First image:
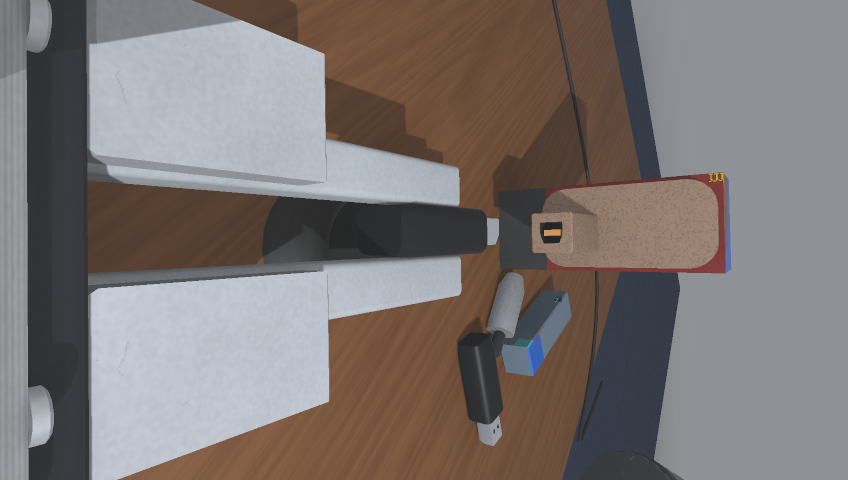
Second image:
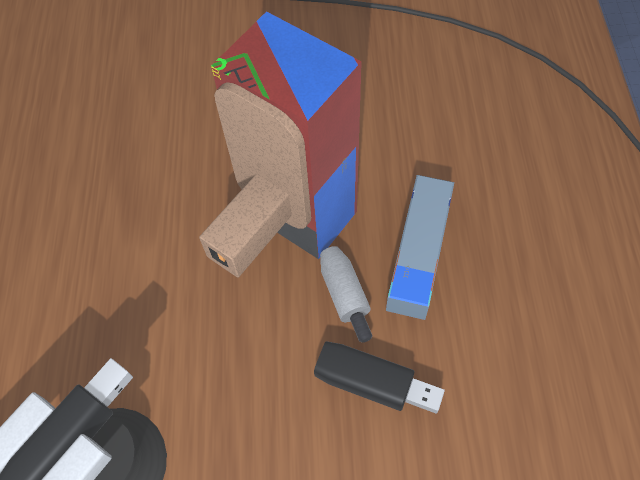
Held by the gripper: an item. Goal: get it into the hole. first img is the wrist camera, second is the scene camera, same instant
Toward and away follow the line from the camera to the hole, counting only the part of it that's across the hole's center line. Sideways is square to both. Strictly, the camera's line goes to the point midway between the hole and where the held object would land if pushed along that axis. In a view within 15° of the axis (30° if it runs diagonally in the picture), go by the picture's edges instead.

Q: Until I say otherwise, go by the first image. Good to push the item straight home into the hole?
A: Yes. It's lined up and straight, so slide it straight in.
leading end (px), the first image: (486, 232)
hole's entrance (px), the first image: (551, 232)
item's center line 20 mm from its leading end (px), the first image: (448, 231)
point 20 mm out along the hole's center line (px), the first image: (528, 232)
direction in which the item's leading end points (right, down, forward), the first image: [0.59, 0.00, 0.81]
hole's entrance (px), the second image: (218, 258)
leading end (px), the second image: (122, 368)
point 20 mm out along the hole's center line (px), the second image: (180, 301)
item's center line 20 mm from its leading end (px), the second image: (78, 418)
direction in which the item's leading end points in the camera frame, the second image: [0.59, -0.72, 0.36]
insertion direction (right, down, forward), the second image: [0.59, -0.72, 0.36]
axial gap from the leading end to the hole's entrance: 0.048 m
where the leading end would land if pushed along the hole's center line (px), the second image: (219, 258)
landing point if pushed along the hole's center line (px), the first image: (550, 233)

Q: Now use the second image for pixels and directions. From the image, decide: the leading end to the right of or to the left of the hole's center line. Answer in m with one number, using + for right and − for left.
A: 0.000
